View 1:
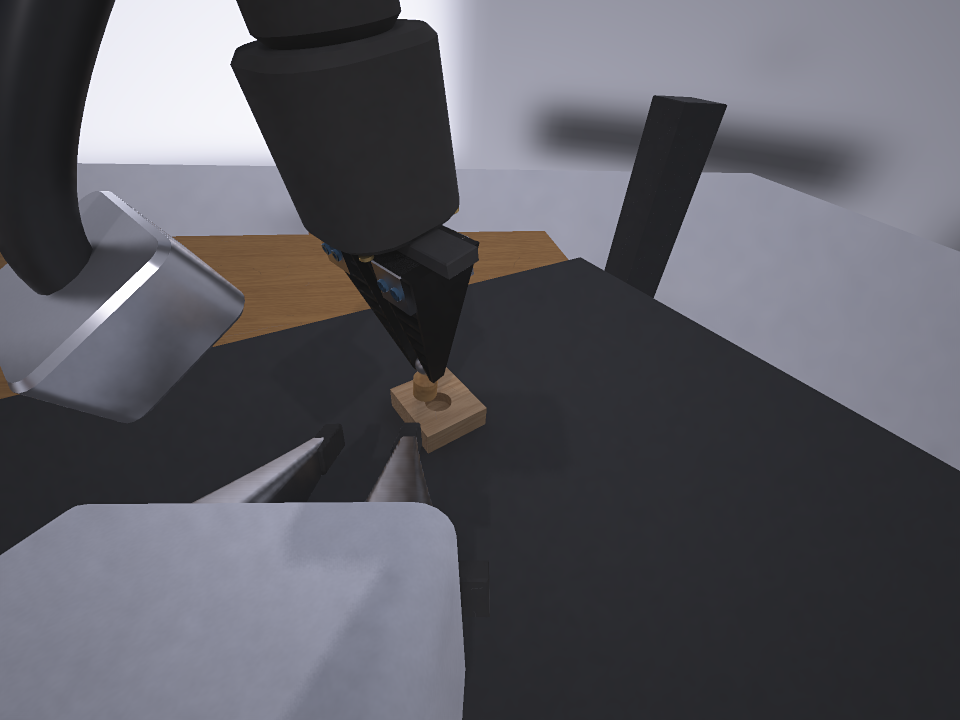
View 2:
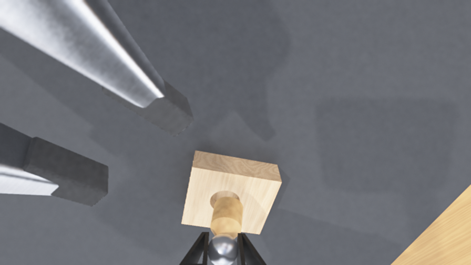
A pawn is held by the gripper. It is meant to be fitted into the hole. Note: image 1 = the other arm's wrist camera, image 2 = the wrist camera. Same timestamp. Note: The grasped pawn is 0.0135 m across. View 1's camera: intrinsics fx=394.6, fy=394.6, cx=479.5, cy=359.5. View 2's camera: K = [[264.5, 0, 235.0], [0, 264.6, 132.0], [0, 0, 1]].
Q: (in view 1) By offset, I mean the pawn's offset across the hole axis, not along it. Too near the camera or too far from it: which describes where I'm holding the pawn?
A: Too near the camera.
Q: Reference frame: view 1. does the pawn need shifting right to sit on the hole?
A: yes
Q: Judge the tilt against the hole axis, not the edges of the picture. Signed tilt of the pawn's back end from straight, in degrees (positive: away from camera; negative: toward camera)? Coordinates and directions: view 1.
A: -4.6°
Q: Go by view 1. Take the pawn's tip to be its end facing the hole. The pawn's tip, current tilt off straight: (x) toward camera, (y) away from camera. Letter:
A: y
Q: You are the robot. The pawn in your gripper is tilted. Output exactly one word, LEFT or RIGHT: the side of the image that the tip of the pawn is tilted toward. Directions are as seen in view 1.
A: LEFT
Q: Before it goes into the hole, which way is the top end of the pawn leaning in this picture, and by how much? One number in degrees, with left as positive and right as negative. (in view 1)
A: -4.0°
